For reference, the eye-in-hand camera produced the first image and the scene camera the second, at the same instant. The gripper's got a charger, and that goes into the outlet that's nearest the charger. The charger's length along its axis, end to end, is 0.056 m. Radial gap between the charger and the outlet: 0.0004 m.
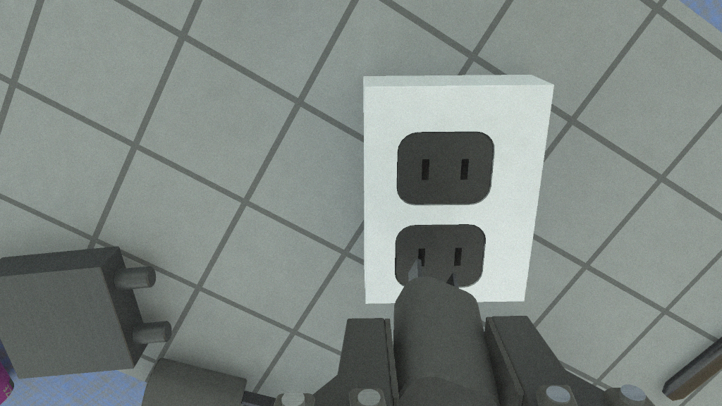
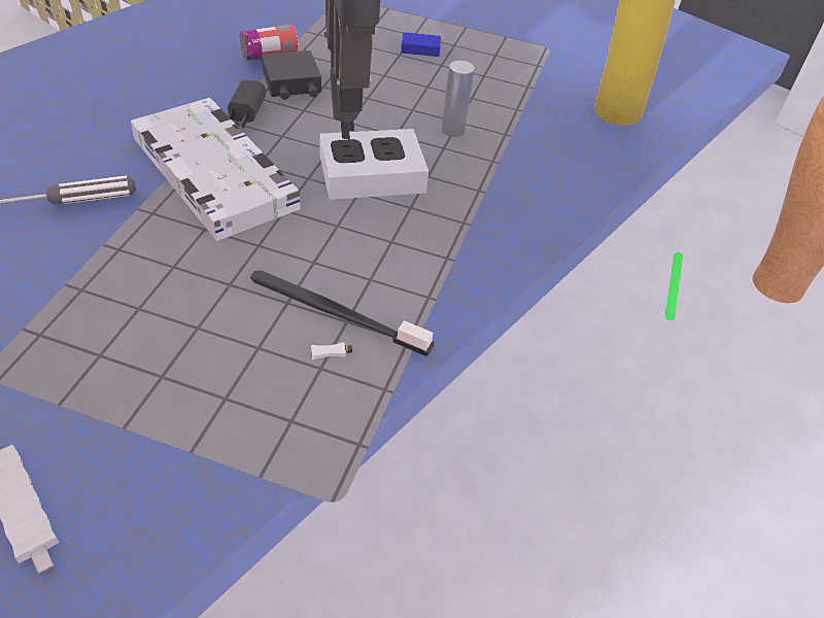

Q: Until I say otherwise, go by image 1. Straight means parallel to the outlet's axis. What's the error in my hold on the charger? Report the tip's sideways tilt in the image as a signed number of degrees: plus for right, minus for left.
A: 6°

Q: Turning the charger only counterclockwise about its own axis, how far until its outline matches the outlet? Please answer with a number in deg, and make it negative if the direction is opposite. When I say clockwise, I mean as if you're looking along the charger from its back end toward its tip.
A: +24

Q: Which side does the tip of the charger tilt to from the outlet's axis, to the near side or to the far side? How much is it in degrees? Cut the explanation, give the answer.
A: near side, 2 degrees

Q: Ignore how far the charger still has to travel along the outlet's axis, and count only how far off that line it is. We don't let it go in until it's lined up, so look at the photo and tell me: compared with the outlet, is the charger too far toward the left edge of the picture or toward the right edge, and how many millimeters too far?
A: Toward the left edge, 4.0 mm

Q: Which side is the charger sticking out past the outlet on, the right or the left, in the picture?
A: left

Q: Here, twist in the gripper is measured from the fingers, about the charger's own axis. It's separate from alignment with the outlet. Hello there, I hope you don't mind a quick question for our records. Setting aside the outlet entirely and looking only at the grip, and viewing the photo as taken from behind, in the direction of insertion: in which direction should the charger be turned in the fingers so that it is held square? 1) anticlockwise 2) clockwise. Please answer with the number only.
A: 1

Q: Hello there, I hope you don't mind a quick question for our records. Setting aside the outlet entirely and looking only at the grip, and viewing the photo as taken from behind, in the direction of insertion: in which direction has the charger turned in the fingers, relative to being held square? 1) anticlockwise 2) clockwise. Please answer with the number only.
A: 2

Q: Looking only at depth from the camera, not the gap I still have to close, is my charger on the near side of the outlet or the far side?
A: It's on the near side.

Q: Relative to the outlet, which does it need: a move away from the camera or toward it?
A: away

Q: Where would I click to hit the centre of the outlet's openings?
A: [439, 257]

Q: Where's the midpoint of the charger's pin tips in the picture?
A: [432, 273]

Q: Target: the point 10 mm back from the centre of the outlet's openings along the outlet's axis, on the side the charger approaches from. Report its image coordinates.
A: [444, 271]

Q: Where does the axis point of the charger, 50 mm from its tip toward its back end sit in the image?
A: [444, 392]

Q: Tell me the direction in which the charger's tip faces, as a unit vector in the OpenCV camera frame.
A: [0.07, -0.44, 0.90]

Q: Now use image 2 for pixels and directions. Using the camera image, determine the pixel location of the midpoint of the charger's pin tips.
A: [348, 134]

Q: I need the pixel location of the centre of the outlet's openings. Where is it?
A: [347, 150]

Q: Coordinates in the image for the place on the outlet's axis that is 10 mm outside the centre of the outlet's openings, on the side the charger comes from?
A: [347, 140]

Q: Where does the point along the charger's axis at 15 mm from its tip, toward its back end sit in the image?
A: [347, 117]

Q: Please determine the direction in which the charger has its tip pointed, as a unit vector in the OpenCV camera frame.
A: [0.00, 0.74, 0.68]

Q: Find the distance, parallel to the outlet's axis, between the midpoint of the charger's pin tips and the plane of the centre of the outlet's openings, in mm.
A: 12.1 mm

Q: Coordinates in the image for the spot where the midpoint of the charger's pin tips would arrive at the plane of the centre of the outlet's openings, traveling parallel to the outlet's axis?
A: [347, 147]

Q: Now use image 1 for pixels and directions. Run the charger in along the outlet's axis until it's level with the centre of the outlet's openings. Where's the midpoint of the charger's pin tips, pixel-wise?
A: [427, 255]
